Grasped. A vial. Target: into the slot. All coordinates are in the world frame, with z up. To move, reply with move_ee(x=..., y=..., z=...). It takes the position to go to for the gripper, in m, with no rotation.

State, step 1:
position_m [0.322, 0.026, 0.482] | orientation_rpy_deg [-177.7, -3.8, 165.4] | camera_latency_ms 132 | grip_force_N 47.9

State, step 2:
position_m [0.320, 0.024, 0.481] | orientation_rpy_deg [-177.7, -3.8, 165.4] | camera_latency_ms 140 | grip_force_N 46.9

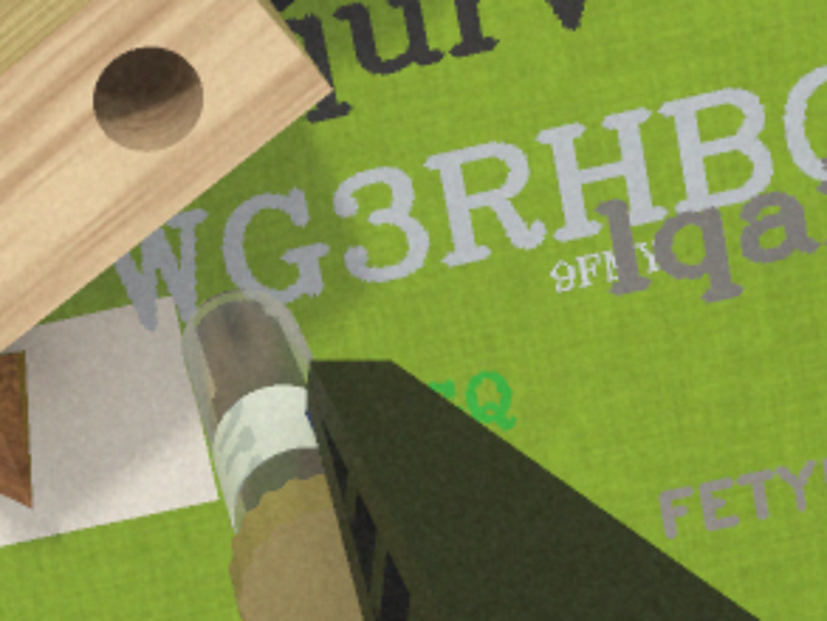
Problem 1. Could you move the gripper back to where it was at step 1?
move_ee(x=0.322, y=0.026, z=0.482)

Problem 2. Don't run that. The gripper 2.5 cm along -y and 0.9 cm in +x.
move_ee(x=0.329, y=-0.001, z=0.481)
